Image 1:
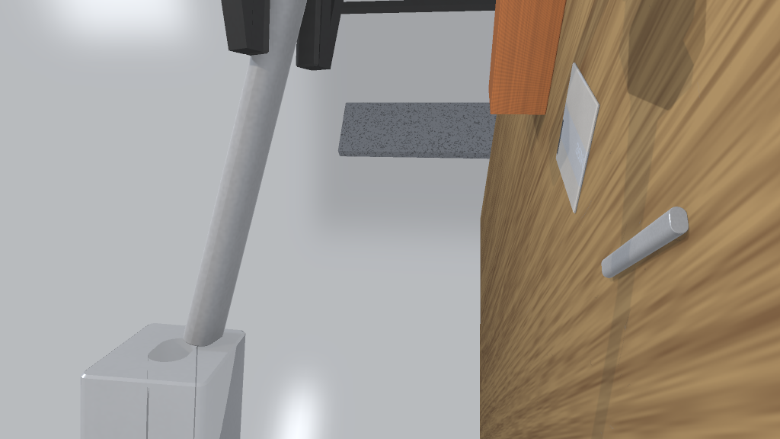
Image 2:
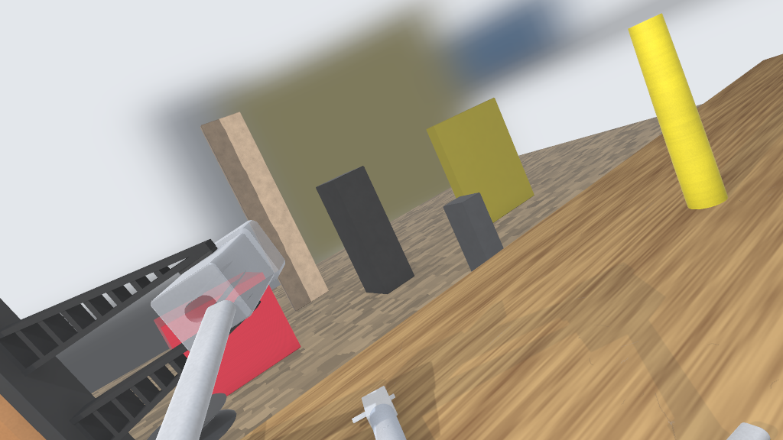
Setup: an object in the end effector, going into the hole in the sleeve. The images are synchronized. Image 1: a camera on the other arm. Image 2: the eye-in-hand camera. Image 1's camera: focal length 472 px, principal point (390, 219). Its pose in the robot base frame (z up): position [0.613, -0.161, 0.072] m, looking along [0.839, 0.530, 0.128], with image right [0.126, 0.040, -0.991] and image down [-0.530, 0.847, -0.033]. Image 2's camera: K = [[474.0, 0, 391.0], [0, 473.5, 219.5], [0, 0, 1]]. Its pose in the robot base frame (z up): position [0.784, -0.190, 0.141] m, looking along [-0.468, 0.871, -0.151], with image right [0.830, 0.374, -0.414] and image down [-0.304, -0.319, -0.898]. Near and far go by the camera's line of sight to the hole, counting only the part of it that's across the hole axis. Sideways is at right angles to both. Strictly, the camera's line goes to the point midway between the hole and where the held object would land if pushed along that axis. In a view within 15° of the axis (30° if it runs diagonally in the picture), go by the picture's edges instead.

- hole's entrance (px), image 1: (173, 349)
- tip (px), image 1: (203, 336)
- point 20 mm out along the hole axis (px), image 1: (177, 238)
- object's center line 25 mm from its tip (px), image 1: (234, 208)
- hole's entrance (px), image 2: (201, 308)
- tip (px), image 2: (221, 310)
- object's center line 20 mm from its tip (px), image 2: (206, 354)
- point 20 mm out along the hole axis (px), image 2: (172, 342)
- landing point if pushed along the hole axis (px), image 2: (221, 309)
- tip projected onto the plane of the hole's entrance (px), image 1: (203, 340)

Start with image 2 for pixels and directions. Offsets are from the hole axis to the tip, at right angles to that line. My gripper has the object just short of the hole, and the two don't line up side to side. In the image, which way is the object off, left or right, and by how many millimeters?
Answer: Right, 5.9 mm

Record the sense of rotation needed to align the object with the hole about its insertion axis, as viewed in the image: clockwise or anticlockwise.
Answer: anticlockwise

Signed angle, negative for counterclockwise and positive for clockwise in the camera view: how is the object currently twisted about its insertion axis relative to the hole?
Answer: 9°

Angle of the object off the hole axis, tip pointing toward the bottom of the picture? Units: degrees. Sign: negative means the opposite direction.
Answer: -9

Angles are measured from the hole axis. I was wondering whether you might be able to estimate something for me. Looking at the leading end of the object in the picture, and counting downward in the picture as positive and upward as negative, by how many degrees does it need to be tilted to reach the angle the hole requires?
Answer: +9°

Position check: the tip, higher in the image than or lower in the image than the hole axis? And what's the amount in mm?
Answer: 0.2 mm lower

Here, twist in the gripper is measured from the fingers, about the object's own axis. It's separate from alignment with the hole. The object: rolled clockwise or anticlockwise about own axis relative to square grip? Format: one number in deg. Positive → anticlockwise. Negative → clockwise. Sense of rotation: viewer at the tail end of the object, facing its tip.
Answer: +29

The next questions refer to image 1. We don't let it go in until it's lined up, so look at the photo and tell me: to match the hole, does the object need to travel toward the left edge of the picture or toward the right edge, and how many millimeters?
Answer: Toward the left edge, 4.9 mm

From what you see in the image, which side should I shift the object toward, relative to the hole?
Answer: The left
